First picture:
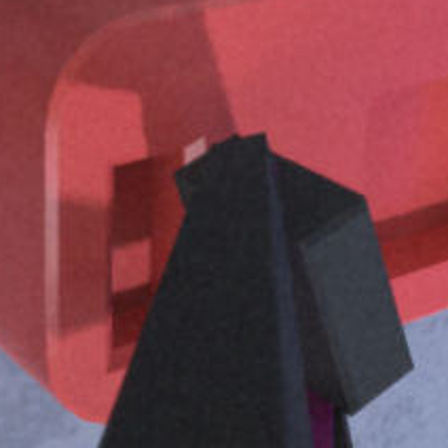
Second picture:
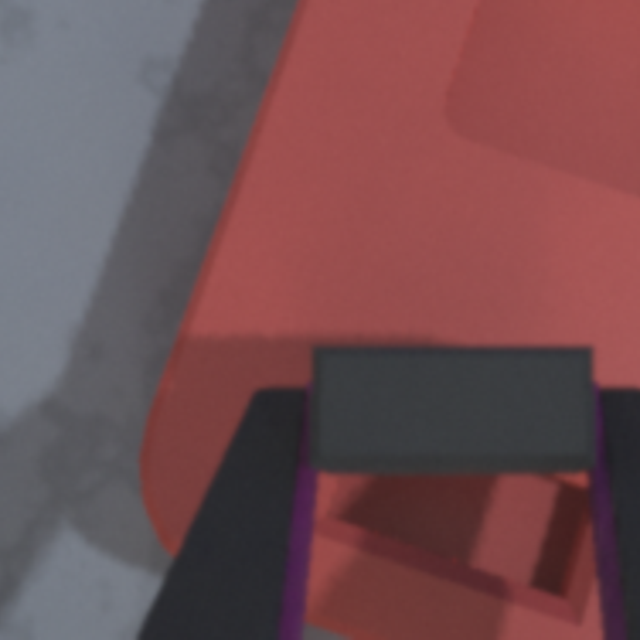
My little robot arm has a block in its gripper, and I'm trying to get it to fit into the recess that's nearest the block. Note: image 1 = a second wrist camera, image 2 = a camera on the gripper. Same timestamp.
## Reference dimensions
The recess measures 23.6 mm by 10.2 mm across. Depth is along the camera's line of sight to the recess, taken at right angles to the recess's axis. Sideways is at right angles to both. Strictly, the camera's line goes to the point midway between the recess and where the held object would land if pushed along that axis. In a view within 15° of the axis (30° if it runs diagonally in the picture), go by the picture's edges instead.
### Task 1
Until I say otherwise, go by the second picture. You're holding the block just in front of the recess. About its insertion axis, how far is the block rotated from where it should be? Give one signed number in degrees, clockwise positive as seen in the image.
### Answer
-18°
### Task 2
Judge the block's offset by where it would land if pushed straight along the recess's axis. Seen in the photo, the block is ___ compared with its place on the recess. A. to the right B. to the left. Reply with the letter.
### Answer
B
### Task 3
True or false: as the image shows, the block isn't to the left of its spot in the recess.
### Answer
False
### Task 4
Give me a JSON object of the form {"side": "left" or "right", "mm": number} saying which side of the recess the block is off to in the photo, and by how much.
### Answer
{"side": "left", "mm": 1.2}
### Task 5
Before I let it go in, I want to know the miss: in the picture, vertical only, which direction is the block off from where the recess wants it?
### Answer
Up
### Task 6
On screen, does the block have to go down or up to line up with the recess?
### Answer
Down
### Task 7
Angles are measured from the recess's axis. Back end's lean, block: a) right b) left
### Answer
b
